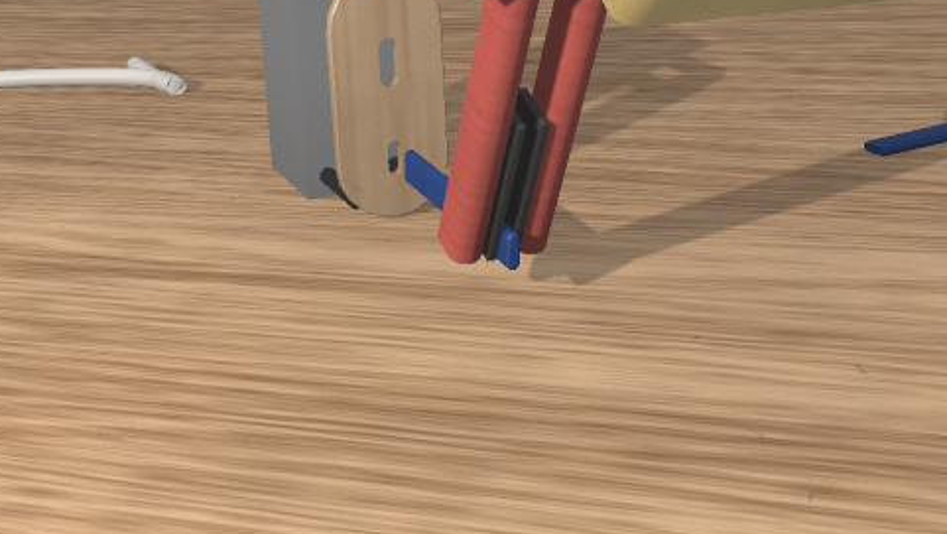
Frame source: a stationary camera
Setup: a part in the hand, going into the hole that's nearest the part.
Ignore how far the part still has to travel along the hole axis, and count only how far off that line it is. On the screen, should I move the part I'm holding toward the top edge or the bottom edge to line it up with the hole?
bottom
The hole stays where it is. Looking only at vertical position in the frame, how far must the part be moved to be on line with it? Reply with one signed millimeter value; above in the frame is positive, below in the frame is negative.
-1 mm
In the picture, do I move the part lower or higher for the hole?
Move it lower in the picture.
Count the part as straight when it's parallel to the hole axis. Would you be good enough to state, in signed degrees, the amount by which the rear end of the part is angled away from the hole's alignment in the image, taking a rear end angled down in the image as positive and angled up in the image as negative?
+3°
